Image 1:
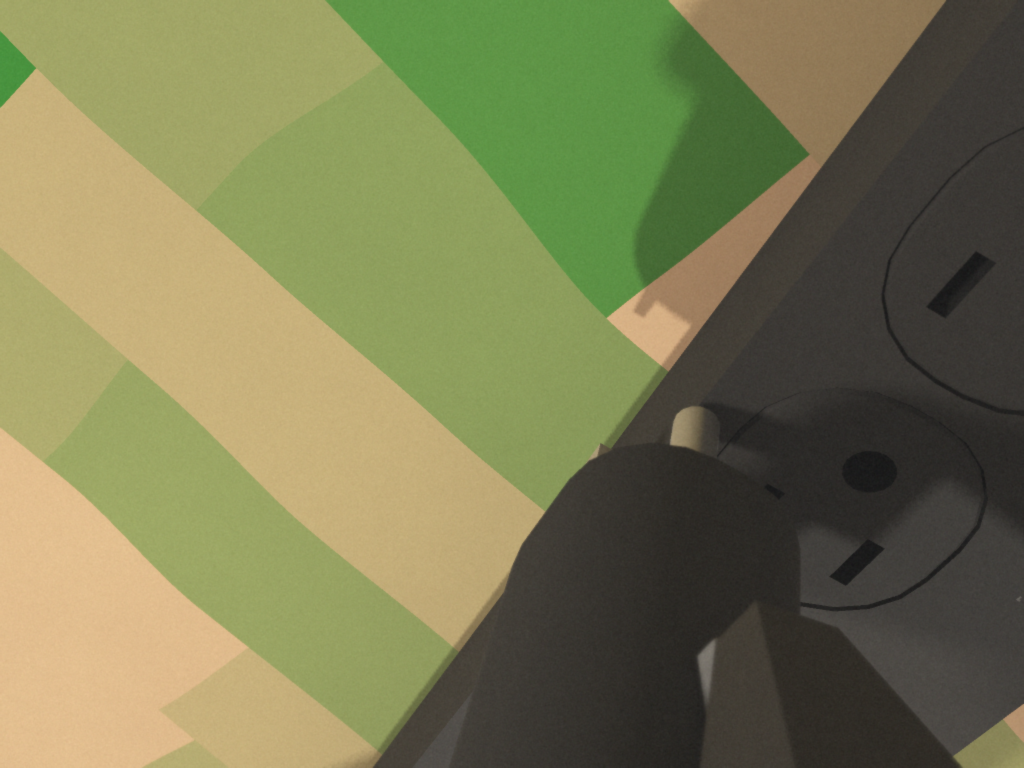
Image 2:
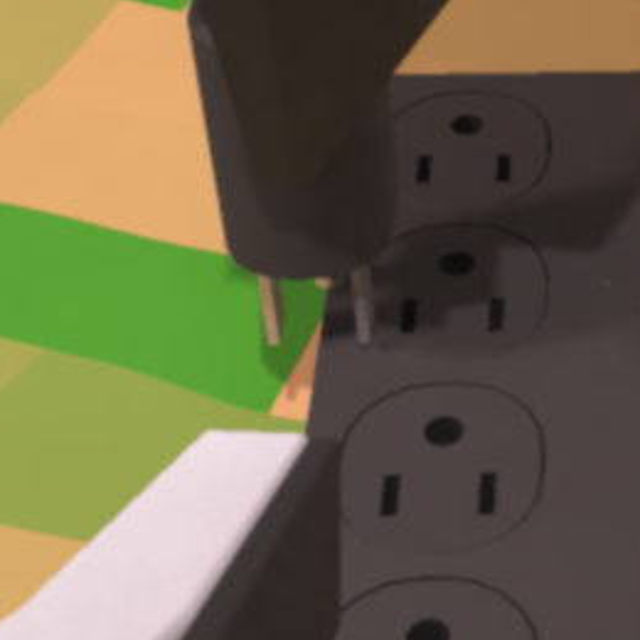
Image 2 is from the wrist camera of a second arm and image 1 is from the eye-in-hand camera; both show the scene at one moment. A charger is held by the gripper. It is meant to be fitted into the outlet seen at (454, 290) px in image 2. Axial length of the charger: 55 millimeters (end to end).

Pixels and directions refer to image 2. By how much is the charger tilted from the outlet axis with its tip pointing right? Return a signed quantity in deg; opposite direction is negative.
0
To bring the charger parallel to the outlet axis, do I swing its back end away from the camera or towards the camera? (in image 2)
Towards
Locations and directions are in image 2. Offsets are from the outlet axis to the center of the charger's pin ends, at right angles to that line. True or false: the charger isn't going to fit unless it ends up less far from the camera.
False
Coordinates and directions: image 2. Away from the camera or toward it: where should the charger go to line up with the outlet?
Away from it
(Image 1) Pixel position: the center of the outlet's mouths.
(835, 507)
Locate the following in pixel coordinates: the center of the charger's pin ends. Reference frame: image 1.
(667, 460)
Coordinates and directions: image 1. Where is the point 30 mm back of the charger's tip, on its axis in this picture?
(634, 663)
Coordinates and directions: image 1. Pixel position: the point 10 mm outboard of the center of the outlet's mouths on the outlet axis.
(835, 570)
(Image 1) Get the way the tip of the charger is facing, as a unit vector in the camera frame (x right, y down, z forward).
[0.21, -0.52, 0.83]
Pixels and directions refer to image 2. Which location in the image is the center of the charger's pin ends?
(326, 306)
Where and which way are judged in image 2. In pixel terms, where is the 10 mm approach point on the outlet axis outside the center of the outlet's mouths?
(450, 240)
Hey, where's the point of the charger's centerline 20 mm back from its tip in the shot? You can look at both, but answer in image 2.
(312, 198)
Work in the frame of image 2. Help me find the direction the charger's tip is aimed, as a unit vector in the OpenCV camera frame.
[-0.01, 0.80, 0.59]
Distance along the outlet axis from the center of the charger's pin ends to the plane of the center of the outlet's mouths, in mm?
1 mm
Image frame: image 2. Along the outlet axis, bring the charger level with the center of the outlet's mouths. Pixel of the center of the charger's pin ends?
(327, 313)
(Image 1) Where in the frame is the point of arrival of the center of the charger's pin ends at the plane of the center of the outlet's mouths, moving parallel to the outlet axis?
(668, 452)
